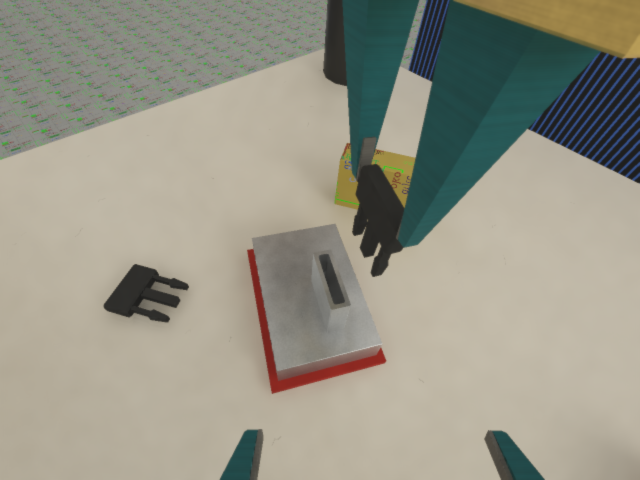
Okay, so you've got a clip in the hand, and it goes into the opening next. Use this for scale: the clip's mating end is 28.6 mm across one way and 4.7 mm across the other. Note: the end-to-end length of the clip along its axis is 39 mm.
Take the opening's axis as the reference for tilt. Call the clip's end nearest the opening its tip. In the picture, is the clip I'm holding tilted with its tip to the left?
Yes
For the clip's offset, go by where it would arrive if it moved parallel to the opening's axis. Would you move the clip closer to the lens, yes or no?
Yes
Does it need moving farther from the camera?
No.
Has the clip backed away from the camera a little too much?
Yes
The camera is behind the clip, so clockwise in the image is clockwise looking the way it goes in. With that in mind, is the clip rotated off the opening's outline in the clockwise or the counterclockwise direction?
It's rotated off in the counterclockwise direction.
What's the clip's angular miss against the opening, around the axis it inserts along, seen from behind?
3 degrees counterclockwise
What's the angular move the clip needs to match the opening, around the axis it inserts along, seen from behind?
3 degrees clockwise
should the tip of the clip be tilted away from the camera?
no
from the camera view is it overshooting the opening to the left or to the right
to the right
